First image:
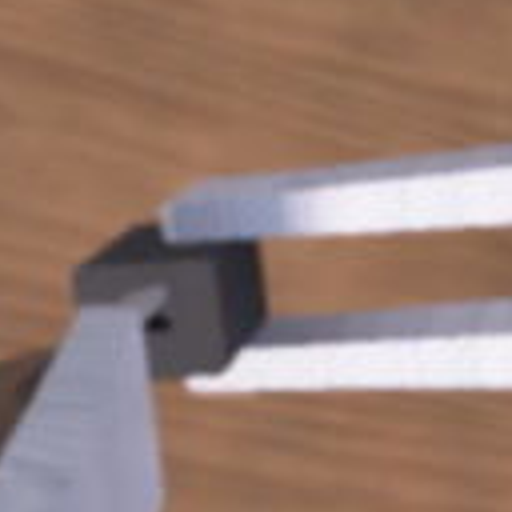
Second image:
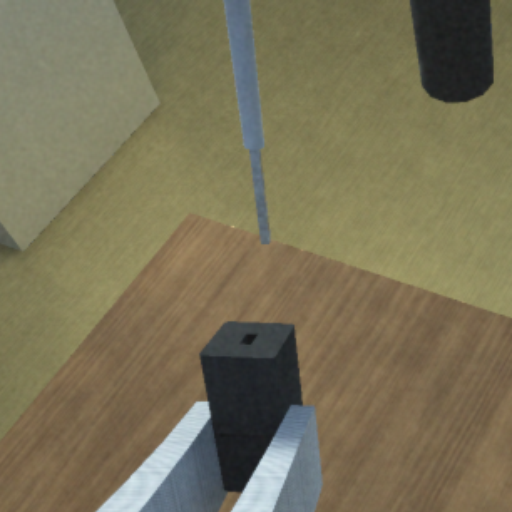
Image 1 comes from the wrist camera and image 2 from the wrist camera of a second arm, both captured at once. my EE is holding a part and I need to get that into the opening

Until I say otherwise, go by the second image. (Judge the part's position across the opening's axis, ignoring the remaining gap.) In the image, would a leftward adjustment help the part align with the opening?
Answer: Yes

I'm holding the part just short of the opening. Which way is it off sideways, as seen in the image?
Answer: Right.

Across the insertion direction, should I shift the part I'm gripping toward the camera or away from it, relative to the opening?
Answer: I should shift it away from the camera.
